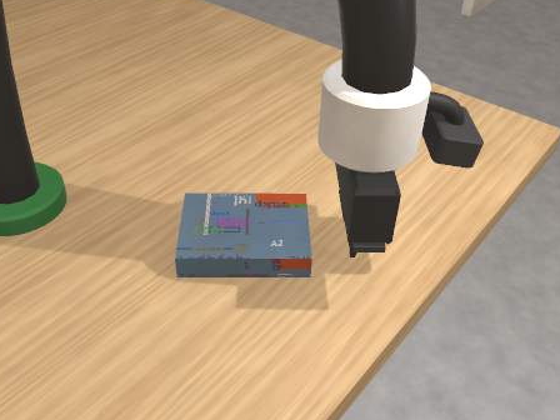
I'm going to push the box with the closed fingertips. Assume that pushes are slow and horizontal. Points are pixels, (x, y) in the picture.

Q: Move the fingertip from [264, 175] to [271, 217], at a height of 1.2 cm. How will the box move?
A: It slides, and turns clockwise by about 15° (seen from above).
